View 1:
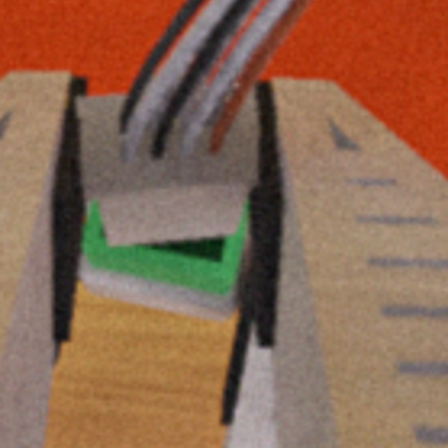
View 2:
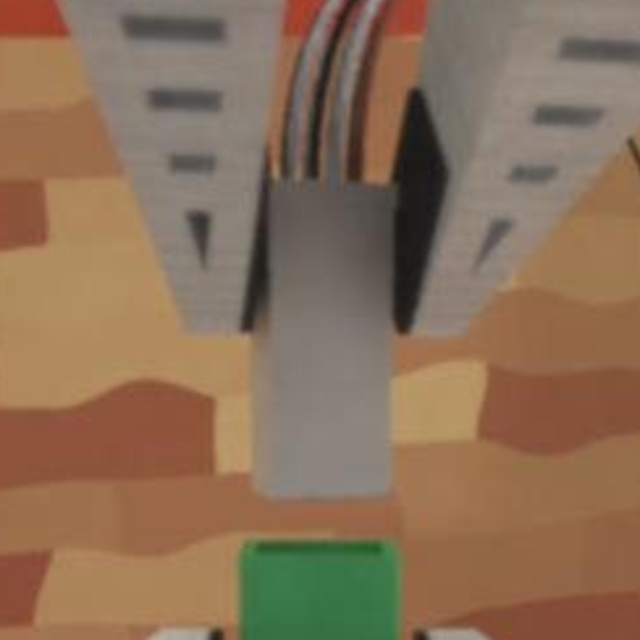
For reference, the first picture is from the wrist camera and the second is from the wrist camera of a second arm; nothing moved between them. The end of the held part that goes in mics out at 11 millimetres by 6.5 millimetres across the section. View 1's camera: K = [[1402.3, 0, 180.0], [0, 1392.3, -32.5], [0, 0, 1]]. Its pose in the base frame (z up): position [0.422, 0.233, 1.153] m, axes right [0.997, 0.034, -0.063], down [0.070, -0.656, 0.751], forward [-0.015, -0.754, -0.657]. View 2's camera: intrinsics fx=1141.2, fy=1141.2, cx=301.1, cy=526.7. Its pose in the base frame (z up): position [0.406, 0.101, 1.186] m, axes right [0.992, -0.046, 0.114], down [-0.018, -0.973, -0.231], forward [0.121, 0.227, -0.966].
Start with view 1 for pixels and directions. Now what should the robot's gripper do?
Turn the held part 18 deg clockwise, as seen from its rear end. Then push it straight in.

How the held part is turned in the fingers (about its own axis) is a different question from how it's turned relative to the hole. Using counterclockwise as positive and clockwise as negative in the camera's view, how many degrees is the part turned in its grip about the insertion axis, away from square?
+7°

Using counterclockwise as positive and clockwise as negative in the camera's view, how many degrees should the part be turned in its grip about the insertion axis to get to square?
-7°
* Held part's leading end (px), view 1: (168, 203)
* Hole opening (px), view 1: (167, 213)
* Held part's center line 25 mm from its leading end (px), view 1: (169, 144)
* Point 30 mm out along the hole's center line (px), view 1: (167, 145)
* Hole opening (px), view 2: (318, 547)
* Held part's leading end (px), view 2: (319, 495)
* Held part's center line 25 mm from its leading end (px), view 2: (320, 209)
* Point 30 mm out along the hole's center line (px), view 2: (319, 205)
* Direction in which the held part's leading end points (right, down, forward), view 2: [0.00, 0.99, 0.15]
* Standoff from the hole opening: 0.5 cm
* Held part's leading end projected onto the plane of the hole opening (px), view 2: (319, 547)
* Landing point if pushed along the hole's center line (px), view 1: (168, 212)
